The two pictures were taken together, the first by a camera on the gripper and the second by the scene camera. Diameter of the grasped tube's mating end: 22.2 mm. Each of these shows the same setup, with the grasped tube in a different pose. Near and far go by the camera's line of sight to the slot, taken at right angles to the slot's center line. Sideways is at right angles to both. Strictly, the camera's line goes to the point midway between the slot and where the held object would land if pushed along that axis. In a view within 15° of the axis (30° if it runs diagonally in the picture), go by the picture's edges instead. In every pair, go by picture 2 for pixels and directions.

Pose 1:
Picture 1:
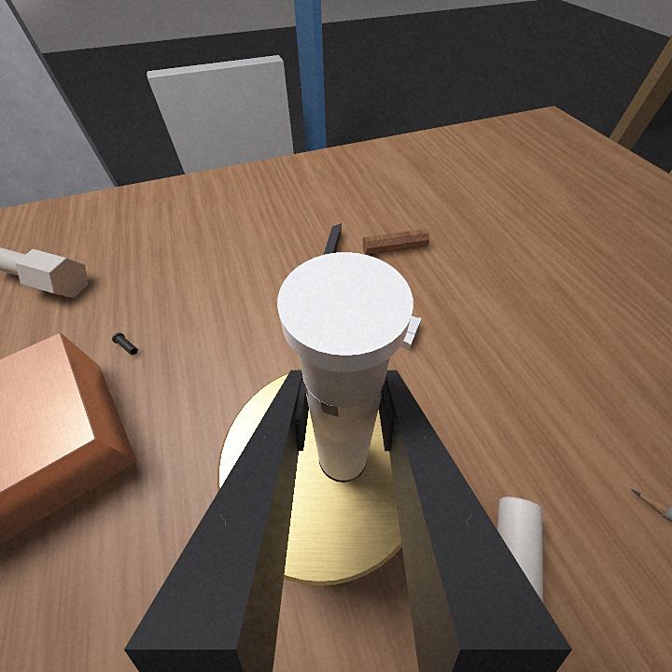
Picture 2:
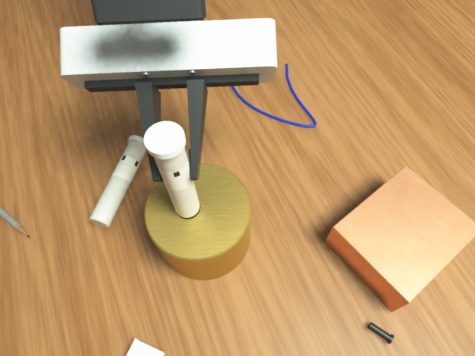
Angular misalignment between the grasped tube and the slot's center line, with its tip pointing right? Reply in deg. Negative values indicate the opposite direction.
0

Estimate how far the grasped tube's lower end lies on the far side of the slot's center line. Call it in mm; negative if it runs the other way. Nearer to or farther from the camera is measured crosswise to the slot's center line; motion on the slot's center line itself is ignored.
0.0

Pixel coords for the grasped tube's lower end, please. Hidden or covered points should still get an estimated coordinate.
(187,207)

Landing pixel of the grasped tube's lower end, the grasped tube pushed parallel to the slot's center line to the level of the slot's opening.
(187,207)

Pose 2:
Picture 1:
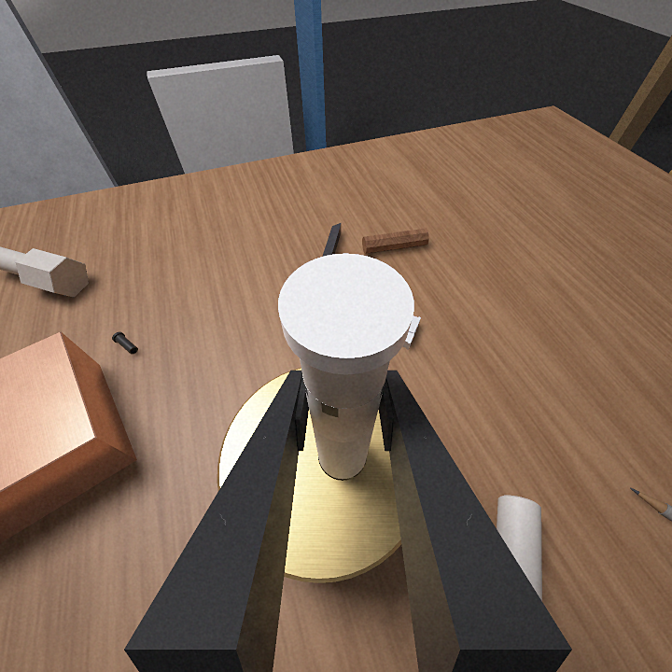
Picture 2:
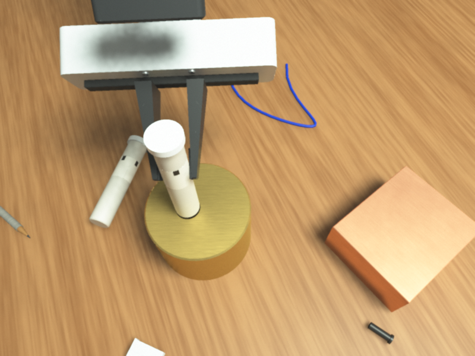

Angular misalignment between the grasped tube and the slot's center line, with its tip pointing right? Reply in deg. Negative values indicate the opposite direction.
0

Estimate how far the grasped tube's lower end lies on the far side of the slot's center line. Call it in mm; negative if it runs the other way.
0.2

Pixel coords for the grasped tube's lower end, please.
(187,206)

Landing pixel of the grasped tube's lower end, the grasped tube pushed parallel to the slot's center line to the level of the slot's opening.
(187,207)

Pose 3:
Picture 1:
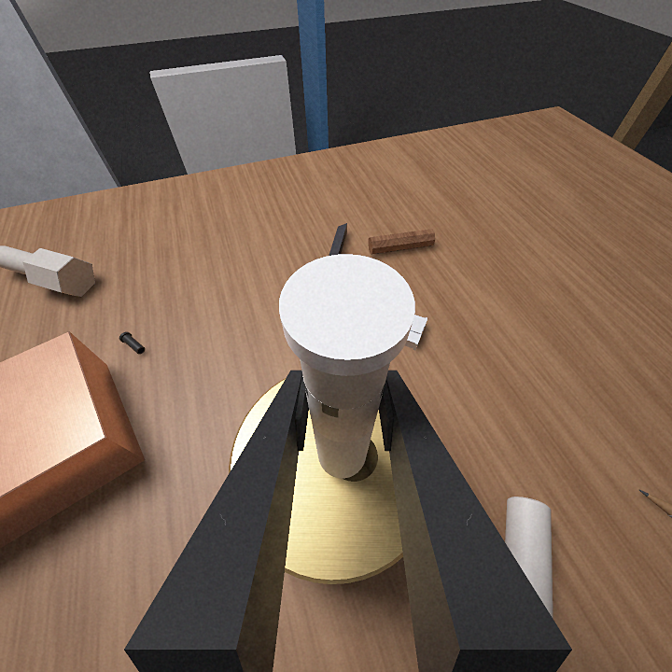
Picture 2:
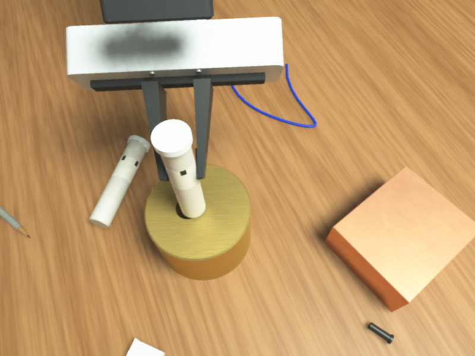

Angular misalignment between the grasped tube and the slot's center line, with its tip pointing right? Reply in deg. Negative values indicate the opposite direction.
0

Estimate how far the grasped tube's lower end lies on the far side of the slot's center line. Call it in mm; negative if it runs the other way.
-2.1

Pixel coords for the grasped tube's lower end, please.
(193,207)

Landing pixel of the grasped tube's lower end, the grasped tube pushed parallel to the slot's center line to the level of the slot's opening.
(193,208)

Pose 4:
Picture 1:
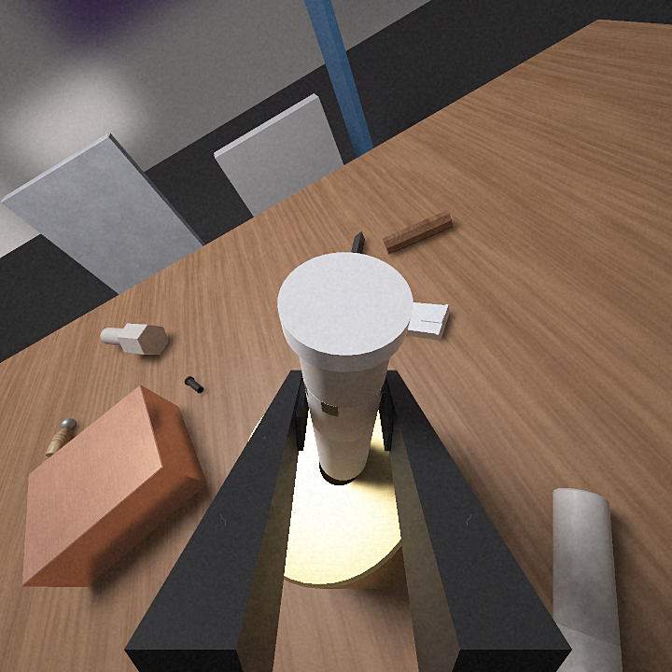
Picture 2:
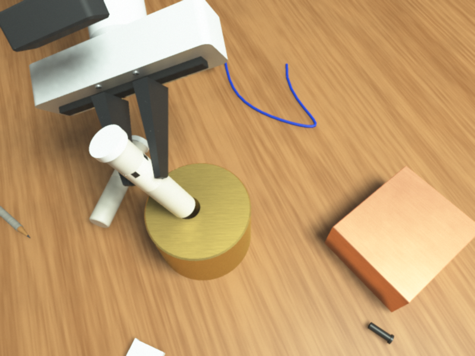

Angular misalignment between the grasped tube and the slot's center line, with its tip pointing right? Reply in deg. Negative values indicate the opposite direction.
19

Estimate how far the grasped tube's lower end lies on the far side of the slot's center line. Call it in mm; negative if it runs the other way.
0.0

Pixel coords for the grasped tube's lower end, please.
(184,207)

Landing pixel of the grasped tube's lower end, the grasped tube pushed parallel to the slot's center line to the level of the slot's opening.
(185,208)

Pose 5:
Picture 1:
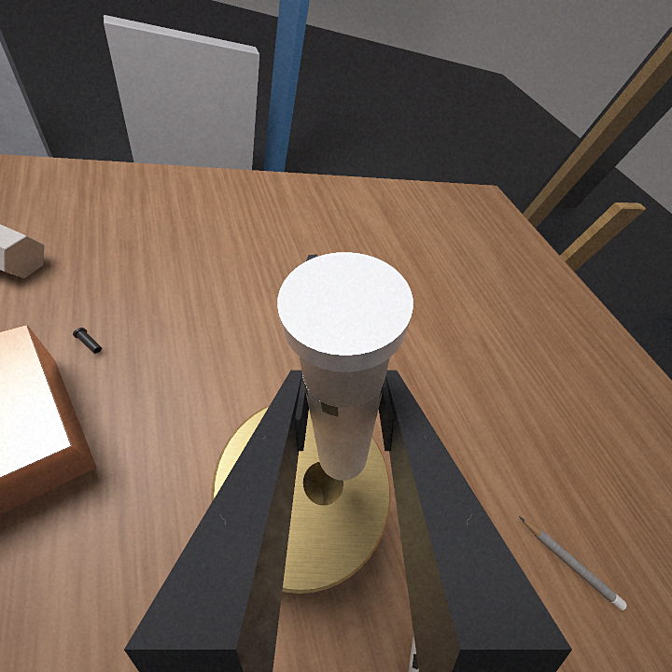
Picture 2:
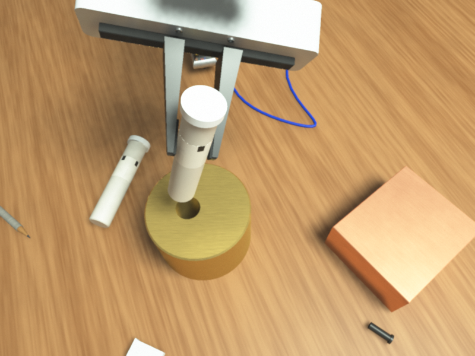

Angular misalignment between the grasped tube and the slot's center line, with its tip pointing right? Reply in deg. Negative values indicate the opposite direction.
-15

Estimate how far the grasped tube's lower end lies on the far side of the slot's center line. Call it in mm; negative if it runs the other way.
-3.4

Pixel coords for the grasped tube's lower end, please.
(181,190)

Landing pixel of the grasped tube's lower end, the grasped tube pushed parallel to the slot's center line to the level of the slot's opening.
(188,211)
